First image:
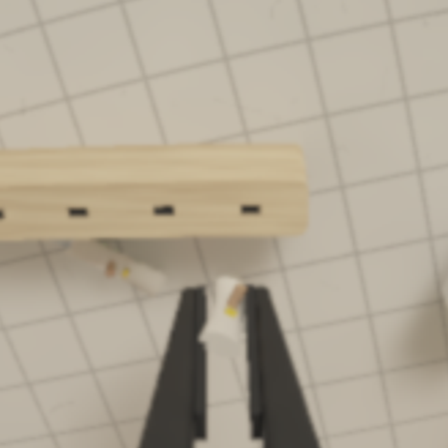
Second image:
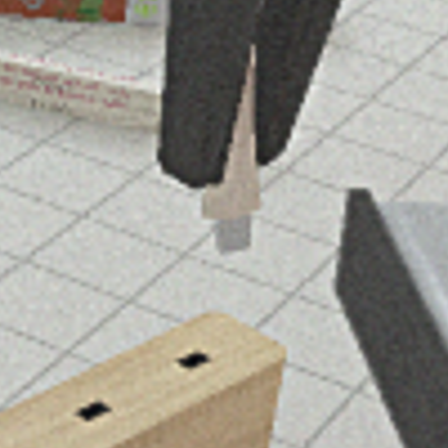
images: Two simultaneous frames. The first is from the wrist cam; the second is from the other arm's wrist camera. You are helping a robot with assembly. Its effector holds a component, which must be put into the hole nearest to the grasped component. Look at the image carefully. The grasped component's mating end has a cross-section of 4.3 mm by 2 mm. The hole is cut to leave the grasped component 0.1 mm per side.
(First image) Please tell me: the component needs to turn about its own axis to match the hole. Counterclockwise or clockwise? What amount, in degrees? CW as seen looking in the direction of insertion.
Unclear from this view: probably between 6 deg clockwise and 34 deg counterclockwise. A closer look or another angle would help.

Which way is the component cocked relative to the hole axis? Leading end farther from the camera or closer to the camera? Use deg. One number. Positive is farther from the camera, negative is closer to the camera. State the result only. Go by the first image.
9

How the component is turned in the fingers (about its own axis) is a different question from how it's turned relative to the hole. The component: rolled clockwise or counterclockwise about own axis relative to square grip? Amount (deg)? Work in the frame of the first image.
Hard to tell from this view: probably between 58 deg clockwise and 18 deg clockwise. A closer look or another angle would help.

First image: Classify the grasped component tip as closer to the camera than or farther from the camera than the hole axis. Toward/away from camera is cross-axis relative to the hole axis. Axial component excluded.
farther

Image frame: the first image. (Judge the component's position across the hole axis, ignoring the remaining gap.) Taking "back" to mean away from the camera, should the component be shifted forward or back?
forward
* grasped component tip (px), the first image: (235, 279)
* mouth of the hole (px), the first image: (250, 209)
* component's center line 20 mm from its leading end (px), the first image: (226, 317)
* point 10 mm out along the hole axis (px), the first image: (251, 229)
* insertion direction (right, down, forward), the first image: [0.03, -0.56, 0.83]
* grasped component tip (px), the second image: (232, 248)
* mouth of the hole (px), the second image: (193, 360)
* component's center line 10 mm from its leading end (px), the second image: (230, 180)
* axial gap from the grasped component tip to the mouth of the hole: 22.2 mm
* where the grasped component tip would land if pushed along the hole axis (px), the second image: (209, 387)
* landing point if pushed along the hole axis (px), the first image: (236, 231)

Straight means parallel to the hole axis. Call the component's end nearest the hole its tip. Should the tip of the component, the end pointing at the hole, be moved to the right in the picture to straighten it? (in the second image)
No

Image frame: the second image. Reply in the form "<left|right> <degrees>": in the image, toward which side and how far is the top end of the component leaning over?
left 10

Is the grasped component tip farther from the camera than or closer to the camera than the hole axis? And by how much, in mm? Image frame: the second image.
6.3 mm closer

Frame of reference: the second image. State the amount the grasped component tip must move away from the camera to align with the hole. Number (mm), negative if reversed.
6.3
